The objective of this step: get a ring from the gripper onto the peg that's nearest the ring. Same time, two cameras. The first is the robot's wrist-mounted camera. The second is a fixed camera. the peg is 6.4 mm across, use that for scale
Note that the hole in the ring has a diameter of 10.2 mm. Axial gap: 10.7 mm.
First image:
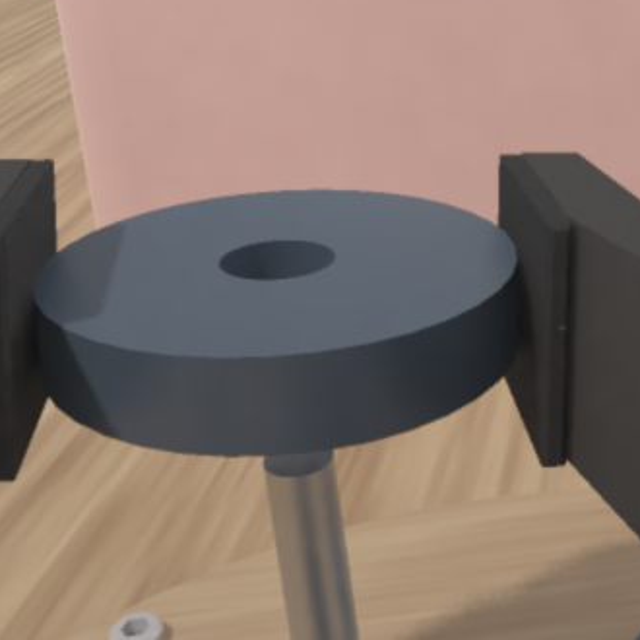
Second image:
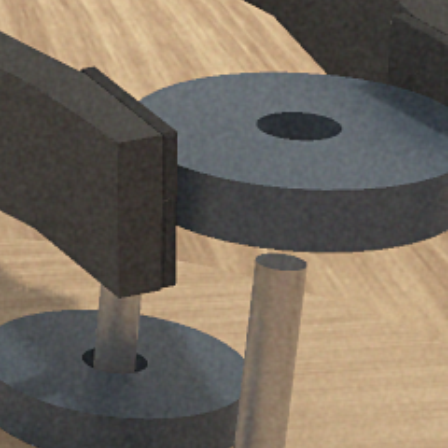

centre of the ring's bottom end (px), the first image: [282, 345]
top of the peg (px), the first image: [298, 457]
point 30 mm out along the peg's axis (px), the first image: [251, 142]
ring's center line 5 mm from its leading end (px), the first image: [279, 291]
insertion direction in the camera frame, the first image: [0.12, 0.96, 0.24]
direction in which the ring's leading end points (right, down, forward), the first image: [0.05, 0.98, 0.20]
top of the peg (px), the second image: [281, 261]
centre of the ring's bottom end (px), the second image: [294, 185]
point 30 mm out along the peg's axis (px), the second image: [308, 34]
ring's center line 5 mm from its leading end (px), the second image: [297, 148]
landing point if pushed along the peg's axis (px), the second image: [285, 264]
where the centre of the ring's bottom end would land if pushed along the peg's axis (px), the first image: [298, 452]

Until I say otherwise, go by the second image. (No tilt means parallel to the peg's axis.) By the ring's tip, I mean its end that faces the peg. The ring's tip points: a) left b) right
b

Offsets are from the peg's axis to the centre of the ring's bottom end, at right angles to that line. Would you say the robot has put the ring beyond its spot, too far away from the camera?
No

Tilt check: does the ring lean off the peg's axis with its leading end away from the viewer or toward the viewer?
away

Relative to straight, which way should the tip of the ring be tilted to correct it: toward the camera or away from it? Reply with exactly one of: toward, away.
toward
